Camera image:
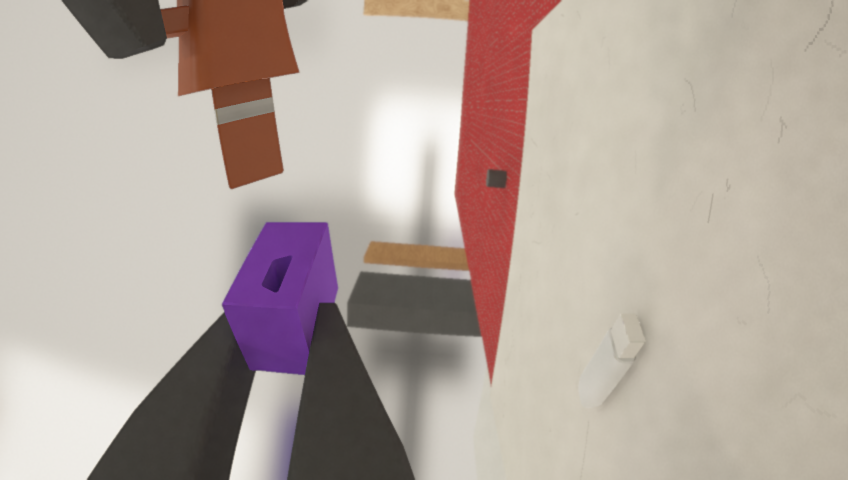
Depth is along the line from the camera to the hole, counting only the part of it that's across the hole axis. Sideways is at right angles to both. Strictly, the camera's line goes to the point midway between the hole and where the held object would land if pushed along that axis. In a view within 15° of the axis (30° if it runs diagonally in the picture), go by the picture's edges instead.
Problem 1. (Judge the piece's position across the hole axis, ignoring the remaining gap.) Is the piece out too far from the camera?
Yes
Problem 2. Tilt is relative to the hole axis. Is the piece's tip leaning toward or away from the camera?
It's leaning toward the camera.
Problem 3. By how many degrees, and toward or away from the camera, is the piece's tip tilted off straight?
12 degrees, toward the camera.
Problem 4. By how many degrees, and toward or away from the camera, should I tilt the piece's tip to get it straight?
12 degrees, away from the camera.
